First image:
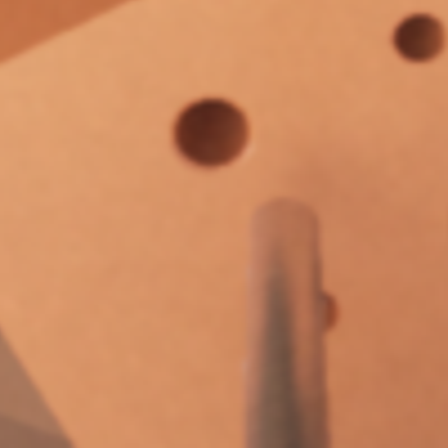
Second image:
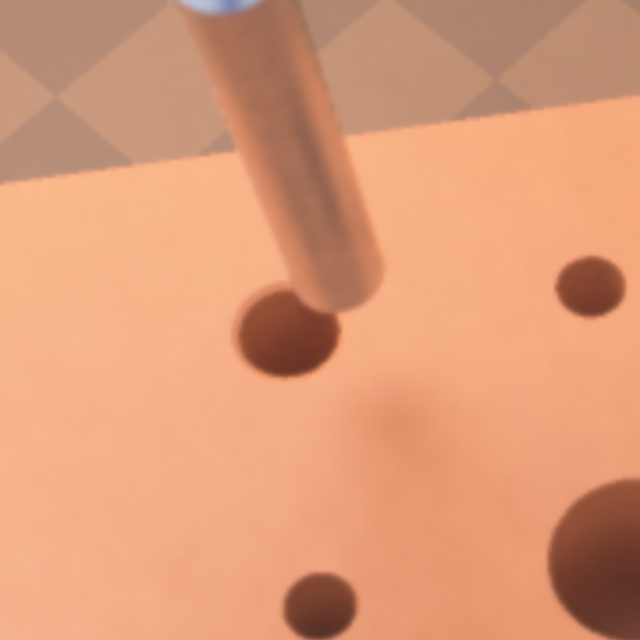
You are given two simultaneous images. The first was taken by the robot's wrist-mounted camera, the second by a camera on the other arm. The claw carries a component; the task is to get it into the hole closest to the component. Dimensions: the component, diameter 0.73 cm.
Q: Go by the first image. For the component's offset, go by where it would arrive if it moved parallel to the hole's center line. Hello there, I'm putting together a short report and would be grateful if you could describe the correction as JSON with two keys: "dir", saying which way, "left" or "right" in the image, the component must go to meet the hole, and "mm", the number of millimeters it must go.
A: {"dir": "left", "mm": 7.2}
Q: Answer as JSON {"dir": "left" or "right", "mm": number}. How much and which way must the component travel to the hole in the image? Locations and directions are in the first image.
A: {"dir": "left", "mm": 7.2}
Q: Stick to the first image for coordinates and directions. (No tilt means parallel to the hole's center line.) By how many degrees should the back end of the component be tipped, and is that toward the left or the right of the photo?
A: 2°, toward the right.
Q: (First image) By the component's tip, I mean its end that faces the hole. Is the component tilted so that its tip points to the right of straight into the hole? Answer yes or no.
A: yes
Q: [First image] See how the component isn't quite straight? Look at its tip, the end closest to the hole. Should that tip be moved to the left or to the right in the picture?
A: Left
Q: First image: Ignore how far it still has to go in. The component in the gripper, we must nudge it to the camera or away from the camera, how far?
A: To the camera, 2.2 mm.
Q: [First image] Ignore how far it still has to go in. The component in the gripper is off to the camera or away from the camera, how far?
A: Away from the camera, 2.2 mm.
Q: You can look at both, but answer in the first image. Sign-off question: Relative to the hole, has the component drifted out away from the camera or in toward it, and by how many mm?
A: Out away from the camera, 2.2 mm
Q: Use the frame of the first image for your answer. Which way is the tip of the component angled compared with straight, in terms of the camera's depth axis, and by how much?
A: Toward the camera, 3°
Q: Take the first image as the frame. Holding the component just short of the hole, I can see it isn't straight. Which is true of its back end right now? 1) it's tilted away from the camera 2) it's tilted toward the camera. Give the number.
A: 1
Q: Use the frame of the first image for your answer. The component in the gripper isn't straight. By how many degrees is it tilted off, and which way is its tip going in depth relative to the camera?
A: 3°, tip toward the camera
